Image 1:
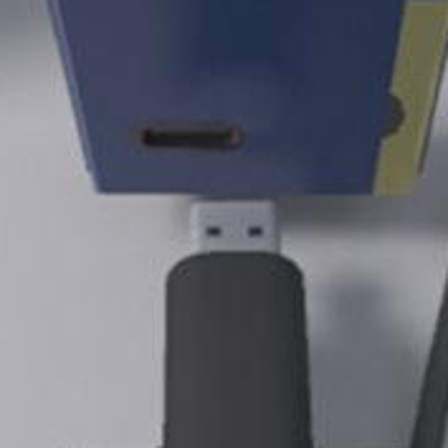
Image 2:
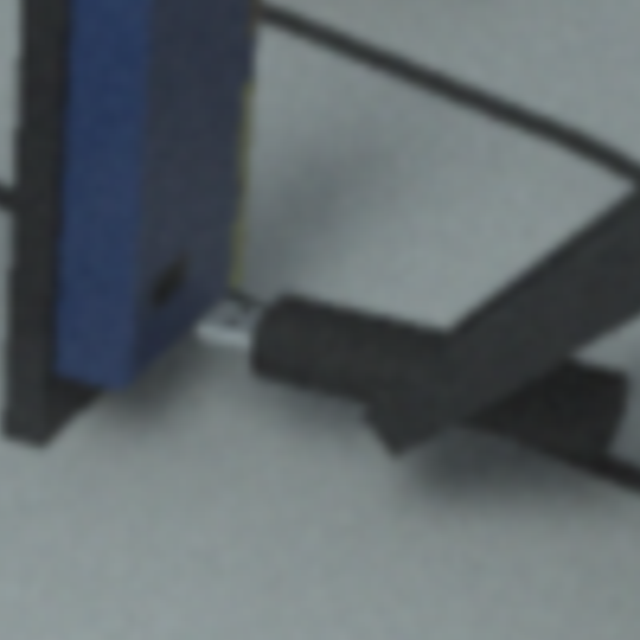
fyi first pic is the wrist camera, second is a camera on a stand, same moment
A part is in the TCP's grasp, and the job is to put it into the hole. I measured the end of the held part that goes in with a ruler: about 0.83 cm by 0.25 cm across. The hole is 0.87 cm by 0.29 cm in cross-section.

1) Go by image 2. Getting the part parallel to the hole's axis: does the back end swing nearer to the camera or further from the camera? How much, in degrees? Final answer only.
Nearer, 1°

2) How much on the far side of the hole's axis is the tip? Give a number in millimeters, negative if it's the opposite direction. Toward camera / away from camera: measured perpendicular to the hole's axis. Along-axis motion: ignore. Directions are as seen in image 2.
6.4

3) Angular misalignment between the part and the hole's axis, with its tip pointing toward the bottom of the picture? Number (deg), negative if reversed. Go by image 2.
2

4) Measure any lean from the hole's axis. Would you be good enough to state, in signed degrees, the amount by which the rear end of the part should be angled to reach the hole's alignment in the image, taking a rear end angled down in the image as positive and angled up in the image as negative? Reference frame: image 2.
+2°
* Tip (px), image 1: (233, 208)
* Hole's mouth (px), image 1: (187, 137)
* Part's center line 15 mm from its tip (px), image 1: (236, 355)
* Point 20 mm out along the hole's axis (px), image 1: (179, 343)
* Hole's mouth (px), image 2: (169, 280)
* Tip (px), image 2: (211, 320)
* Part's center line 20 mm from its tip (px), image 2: (377, 359)
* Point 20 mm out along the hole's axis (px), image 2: (334, 326)
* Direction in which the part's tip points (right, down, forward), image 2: [-0.89, -0.17, 0.43]
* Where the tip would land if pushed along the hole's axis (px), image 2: (182, 312)
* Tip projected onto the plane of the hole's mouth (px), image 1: (234, 175)

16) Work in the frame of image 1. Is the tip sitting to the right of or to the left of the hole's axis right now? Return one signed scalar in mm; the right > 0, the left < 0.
4.3

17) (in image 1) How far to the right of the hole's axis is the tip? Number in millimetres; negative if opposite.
4.3

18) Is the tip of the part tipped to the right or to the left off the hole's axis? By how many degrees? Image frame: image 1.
Left, 2°

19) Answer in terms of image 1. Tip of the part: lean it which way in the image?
Right
